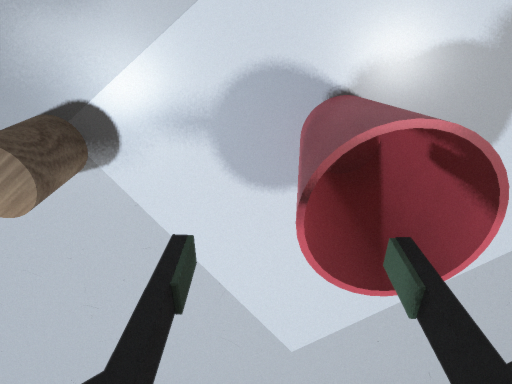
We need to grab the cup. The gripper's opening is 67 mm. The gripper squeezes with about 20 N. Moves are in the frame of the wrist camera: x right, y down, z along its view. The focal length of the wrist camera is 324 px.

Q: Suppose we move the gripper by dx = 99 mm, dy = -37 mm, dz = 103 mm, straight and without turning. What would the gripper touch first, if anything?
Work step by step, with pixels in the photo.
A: Path of the gripper's tip: (290, 250) to (421, 167)
Height above the table: 138 mm to 28 mm
After 58 mm, a finger hits the cup at (296, 222).
Answer: The cup
